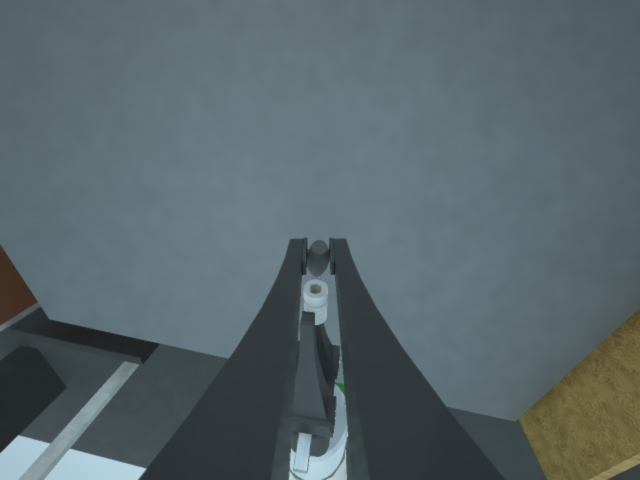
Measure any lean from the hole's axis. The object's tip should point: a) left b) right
b
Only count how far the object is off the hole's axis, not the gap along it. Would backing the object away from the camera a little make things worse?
Yes
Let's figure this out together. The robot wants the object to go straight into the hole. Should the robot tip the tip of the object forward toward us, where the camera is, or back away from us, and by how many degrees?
Forward toward us, 28 degrees.
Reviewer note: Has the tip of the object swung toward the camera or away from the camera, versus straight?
The tip has swung 28° away from the camera.
